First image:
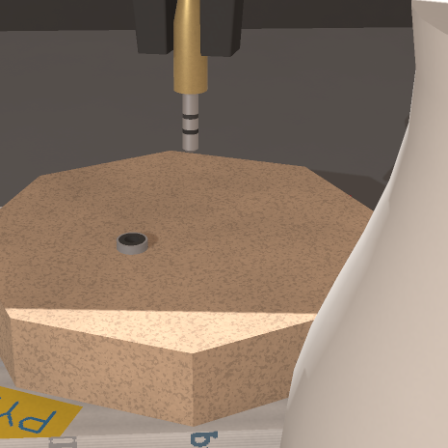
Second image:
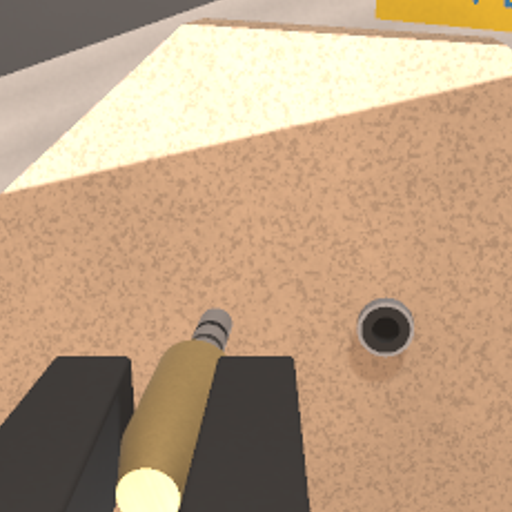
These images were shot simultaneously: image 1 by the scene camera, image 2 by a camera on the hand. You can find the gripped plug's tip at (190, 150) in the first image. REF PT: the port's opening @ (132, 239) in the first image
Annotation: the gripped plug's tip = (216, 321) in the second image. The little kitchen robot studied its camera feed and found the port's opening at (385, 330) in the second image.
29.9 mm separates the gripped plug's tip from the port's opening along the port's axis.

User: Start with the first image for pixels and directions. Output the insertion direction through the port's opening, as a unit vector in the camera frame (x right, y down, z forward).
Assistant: [0.03, 0.94, 0.33]
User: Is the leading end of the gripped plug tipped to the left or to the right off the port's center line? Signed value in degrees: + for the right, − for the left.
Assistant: -1
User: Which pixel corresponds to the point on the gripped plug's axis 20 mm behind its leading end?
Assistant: (190, 62)
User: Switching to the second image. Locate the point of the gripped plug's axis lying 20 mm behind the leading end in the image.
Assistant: (184, 404)
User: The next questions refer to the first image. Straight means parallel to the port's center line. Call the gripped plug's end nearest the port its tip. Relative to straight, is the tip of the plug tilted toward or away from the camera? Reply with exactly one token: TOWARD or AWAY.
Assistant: TOWARD
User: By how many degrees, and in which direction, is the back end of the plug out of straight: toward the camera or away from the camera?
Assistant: 2°, away from the camera
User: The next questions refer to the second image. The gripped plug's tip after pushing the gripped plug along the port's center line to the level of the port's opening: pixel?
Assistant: (248, 249)
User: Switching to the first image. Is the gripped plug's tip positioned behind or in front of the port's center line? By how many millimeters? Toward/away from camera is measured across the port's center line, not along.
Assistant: 16.3 mm in front
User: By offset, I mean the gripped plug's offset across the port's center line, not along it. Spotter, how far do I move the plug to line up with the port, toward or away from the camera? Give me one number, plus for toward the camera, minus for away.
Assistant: -16.3 mm
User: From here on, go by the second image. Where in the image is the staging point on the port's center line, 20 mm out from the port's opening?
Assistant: (388, 385)
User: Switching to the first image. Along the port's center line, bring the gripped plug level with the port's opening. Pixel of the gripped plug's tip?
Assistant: (192, 270)
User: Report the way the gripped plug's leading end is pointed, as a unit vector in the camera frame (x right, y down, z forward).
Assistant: [0.01, 0.96, 0.29]
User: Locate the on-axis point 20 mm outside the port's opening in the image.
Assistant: (129, 164)
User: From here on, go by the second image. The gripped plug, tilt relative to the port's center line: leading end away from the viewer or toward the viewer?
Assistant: toward
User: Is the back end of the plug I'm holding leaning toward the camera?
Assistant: No.
